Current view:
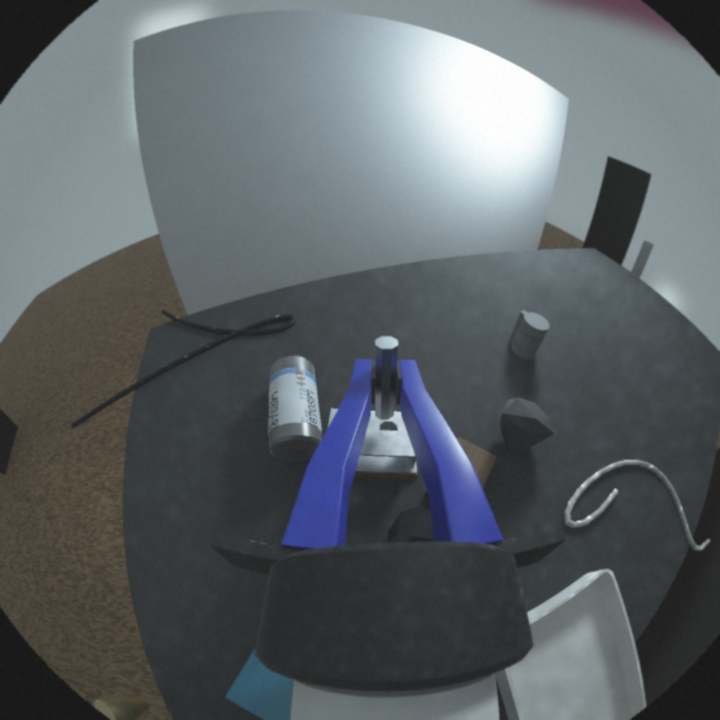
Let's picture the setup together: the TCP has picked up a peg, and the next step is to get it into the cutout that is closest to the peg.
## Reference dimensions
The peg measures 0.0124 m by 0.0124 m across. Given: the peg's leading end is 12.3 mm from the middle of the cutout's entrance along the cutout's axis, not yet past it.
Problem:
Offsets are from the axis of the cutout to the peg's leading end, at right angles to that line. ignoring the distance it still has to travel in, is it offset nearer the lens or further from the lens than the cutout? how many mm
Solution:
further from the lens, 3.2 mm

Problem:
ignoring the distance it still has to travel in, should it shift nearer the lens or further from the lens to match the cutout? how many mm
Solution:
nearer the lens, 3.2 mm

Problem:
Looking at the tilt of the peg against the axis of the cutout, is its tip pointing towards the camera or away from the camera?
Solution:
towards

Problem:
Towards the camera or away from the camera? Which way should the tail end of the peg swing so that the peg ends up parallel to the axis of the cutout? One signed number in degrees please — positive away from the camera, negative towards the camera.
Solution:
-4

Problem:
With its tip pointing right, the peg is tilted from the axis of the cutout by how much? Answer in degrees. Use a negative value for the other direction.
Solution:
2
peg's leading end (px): (384, 413)
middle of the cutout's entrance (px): (388, 428)
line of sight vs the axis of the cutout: 36 deg
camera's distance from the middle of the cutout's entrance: 19.7 cm
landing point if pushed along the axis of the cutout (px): (383, 423)
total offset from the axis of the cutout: 5.1 mm
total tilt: 5 deg
